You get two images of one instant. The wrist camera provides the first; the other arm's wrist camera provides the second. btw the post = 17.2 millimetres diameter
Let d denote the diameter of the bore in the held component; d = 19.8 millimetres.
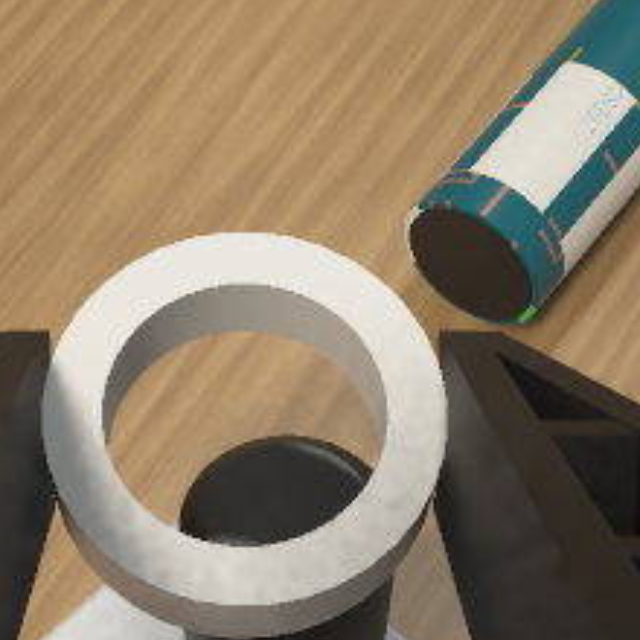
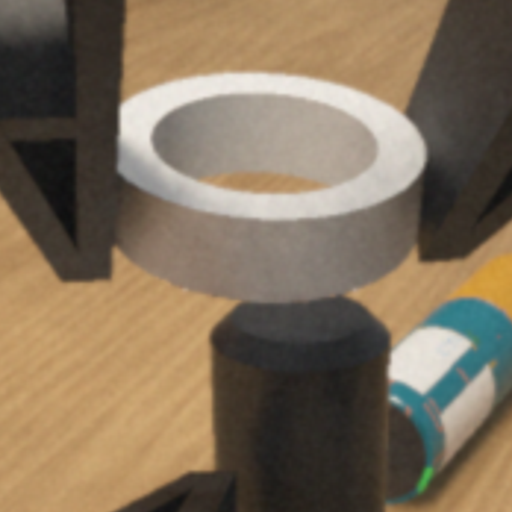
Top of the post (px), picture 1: (289, 515)
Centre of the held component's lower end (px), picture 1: (243, 454)
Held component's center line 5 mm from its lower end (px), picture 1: (244, 427)
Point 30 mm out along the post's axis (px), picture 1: (298, 279)
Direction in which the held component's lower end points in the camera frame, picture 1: [-0.01, 0.38, 0.92]
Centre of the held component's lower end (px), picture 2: (262, 222)
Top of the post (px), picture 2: (300, 314)
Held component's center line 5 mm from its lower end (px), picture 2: (264, 171)
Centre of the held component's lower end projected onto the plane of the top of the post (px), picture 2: (264, 317)
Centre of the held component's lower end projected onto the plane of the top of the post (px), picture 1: (243, 517)
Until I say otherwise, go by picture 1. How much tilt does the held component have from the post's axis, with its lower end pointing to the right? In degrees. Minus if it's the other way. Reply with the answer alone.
-1
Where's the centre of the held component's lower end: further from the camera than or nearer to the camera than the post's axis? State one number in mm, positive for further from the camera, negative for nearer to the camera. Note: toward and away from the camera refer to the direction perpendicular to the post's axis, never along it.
0
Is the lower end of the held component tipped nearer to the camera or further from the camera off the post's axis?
Further
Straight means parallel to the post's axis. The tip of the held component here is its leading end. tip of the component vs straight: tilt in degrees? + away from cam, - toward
+10°
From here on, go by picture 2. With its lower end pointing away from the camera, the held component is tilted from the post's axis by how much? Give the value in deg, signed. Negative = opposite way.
+10
